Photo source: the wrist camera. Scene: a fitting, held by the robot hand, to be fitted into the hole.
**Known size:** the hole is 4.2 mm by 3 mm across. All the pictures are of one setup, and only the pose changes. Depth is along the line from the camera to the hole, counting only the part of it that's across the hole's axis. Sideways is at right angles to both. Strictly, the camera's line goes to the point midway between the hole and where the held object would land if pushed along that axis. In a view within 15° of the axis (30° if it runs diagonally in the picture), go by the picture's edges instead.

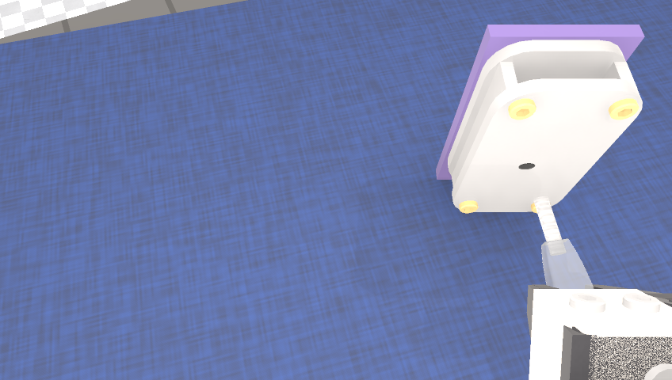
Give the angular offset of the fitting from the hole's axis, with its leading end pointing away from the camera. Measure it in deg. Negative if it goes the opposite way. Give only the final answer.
-7

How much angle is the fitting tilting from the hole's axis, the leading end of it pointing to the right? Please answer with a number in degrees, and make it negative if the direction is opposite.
-4

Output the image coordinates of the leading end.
[540, 198]

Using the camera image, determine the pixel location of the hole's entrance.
[526, 166]

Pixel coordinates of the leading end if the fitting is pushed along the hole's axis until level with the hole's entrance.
[531, 159]

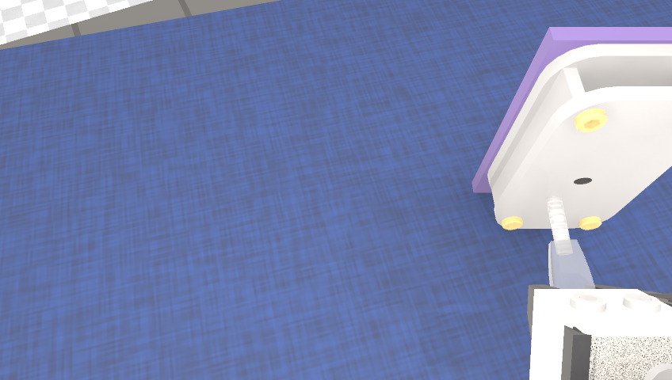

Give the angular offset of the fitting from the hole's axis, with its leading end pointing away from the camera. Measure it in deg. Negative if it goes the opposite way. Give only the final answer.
-6

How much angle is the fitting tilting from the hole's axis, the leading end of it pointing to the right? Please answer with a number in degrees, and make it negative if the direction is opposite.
3

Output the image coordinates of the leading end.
[553, 197]

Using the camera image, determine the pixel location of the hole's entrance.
[582, 181]

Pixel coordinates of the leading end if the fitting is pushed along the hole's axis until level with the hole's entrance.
[550, 187]

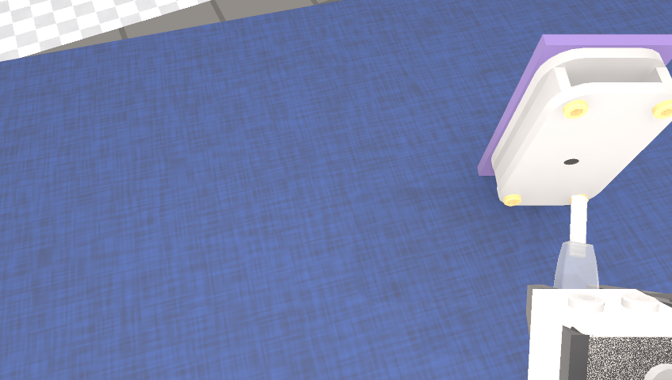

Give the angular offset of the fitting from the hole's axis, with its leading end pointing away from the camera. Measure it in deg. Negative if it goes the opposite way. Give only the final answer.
-8

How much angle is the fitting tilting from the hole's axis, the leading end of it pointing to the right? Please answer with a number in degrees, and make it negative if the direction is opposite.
16

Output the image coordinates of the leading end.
[579, 196]

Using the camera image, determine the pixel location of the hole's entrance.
[571, 161]

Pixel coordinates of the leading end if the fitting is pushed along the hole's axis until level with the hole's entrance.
[558, 126]

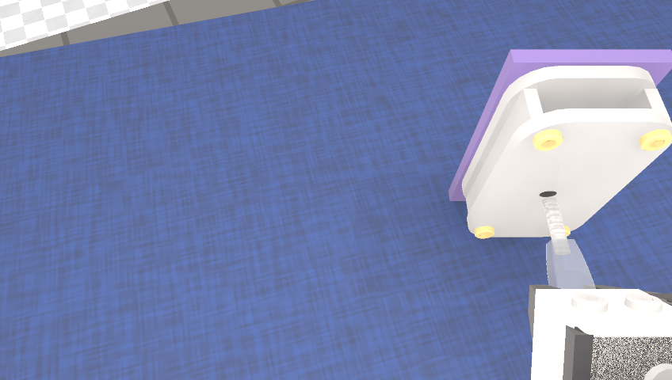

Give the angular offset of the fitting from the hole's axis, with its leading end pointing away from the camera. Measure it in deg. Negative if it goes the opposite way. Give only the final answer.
0

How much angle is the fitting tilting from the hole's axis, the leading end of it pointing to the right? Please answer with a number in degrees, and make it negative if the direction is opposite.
0

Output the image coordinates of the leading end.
[549, 199]

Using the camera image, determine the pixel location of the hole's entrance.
[547, 194]

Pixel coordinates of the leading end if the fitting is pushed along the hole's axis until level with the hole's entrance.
[547, 194]

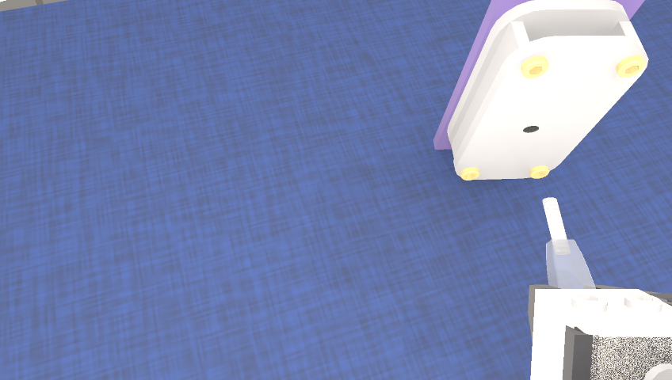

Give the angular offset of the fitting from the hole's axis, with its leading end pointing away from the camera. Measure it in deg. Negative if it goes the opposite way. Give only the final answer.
3

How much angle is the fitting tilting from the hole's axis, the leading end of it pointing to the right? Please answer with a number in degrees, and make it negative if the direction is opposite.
2

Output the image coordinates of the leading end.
[549, 199]

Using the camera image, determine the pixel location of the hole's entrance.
[531, 129]

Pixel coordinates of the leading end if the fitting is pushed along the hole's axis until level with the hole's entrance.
[528, 132]

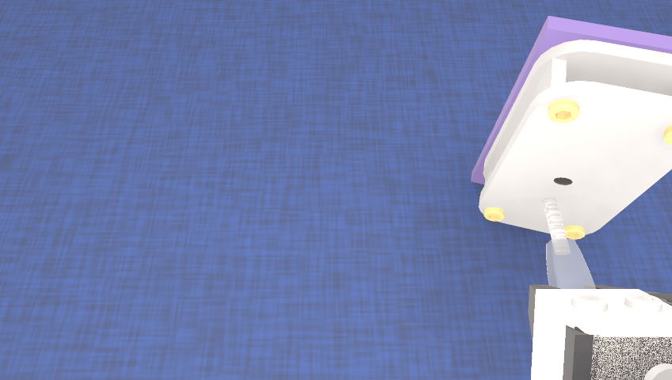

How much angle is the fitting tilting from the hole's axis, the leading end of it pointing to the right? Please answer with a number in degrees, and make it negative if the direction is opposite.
-14

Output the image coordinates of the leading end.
[549, 199]

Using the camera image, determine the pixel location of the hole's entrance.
[563, 181]

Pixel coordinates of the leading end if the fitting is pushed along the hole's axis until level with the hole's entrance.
[549, 191]

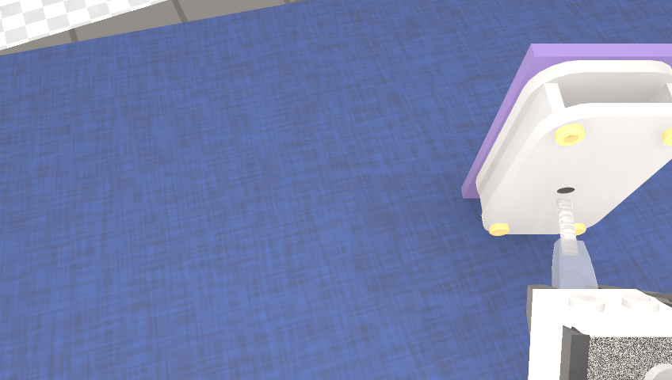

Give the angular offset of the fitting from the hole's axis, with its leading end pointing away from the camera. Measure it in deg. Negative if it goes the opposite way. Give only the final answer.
4

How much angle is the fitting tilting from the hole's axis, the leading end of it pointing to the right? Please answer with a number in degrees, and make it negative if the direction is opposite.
6

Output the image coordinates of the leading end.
[563, 200]

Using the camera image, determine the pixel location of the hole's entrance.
[565, 190]

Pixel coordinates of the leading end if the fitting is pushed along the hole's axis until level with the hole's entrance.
[561, 193]

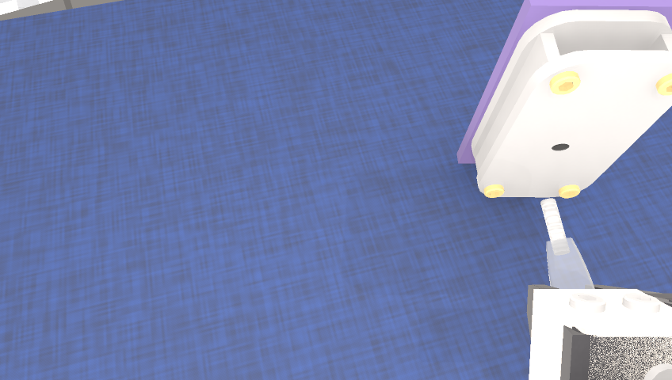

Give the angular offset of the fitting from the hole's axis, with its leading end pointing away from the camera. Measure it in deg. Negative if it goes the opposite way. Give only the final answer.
3

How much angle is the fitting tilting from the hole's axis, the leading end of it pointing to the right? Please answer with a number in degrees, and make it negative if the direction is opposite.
-1

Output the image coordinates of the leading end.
[547, 200]

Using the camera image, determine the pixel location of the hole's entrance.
[560, 147]

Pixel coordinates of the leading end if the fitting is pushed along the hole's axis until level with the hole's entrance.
[538, 161]
